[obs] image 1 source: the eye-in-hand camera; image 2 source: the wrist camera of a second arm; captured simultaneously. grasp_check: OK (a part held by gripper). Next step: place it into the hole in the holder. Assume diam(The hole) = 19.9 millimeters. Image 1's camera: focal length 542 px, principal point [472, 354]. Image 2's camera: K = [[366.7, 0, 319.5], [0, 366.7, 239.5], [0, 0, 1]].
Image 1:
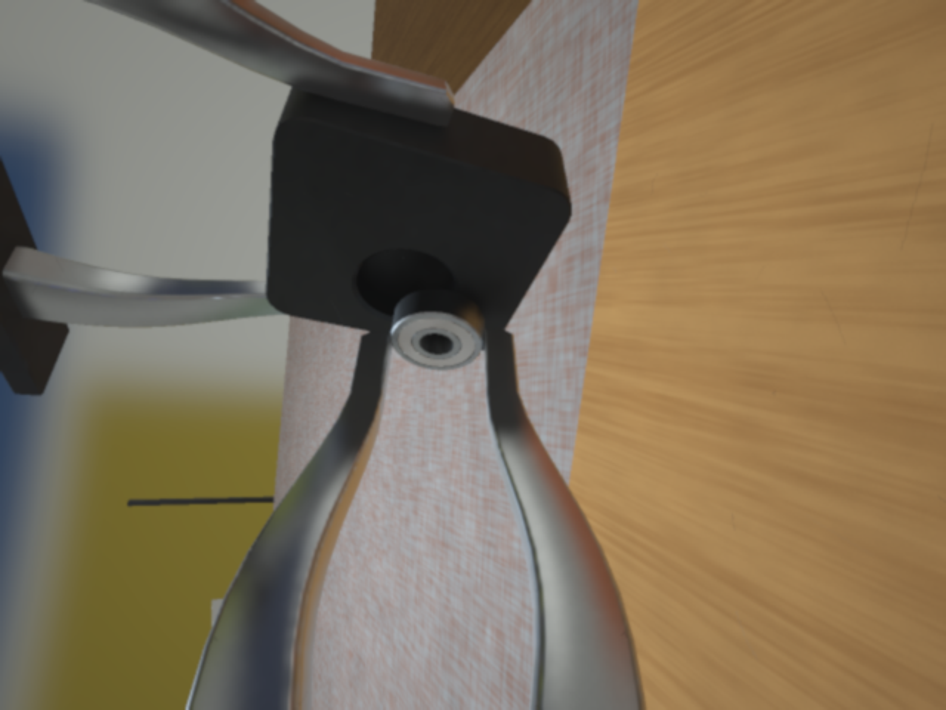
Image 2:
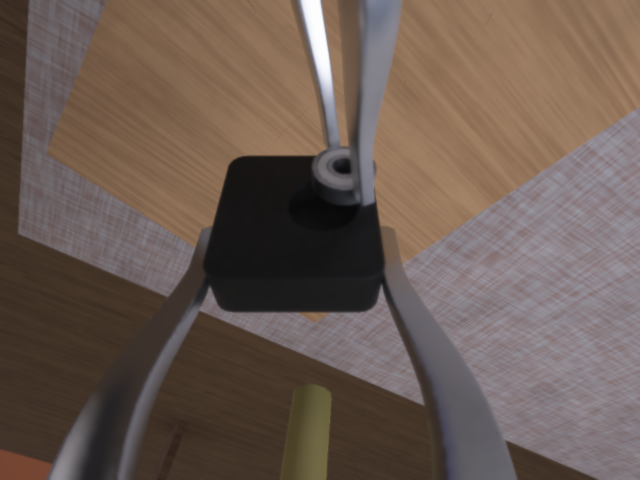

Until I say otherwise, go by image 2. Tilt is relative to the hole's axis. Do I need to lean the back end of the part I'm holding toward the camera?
No.

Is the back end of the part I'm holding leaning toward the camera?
Yes.

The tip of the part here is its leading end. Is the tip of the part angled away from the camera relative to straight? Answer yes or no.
yes

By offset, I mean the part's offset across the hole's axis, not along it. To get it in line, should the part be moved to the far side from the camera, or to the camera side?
To the camera side, 9.0 mm.

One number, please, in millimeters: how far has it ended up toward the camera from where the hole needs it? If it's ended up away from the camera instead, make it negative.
-9.0 mm

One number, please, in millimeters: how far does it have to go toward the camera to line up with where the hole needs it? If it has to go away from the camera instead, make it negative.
+9.0 mm

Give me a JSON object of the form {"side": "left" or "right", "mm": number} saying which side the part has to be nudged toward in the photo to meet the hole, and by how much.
{"side": "left", "mm": 5.7}

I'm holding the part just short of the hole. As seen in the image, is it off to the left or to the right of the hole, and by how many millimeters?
To the right, 5.7 mm
